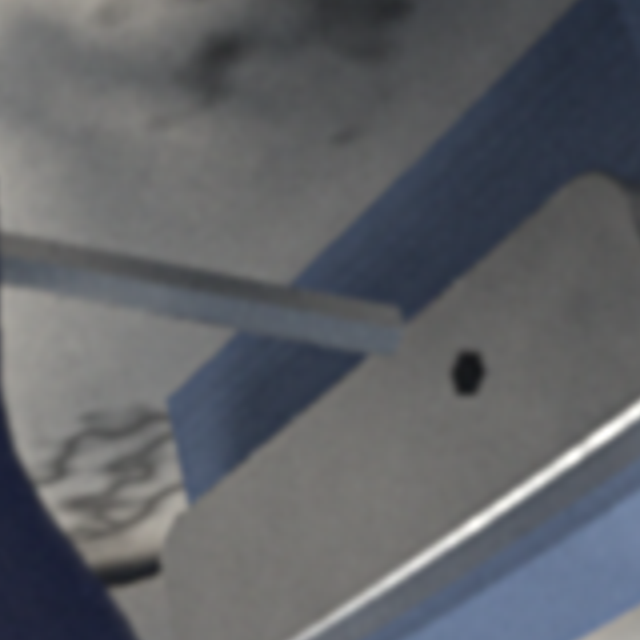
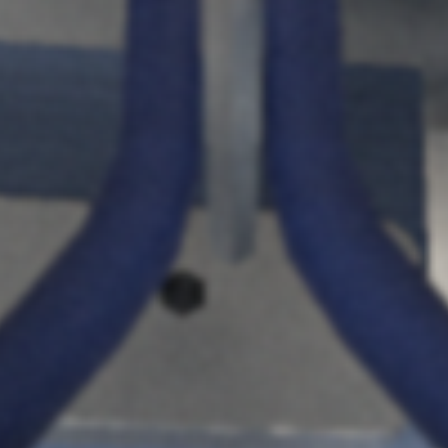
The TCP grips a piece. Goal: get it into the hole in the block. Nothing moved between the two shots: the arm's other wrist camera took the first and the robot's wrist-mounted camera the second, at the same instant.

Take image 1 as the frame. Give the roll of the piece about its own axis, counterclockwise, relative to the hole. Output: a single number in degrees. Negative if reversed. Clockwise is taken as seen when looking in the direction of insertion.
0
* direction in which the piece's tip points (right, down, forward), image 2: [0.00, 0.59, 0.81]
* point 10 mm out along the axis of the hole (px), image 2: [194, 250]
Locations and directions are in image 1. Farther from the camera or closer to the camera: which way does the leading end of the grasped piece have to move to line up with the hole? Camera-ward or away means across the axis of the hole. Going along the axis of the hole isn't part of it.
farther
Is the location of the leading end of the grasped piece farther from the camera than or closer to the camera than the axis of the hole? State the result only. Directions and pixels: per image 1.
closer
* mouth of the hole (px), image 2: [182, 292]
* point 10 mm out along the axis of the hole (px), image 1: [374, 359]
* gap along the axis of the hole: 10.3 mm
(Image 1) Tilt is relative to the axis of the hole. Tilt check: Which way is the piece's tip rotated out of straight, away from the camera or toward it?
The tip is rotated 10° toward the camera.
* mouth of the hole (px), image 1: [467, 373]
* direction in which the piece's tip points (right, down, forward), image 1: [0.96, 0.17, 0.24]
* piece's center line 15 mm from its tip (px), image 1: [214, 298]
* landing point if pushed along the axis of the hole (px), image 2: [218, 288]
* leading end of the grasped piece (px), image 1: [392, 332]
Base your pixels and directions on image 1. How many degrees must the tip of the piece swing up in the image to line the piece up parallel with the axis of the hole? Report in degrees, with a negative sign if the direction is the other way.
1
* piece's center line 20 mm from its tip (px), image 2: [232, 105]
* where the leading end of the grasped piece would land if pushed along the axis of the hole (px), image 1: [489, 348]
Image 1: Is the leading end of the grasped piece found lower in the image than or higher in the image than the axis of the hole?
higher
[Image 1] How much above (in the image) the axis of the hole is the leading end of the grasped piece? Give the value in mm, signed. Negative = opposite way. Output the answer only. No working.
2.2
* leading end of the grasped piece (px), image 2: [232, 244]
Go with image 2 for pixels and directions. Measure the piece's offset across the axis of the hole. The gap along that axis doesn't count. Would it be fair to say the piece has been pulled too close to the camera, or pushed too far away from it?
pushed
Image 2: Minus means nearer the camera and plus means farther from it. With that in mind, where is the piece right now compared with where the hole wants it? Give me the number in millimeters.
+1.3 mm
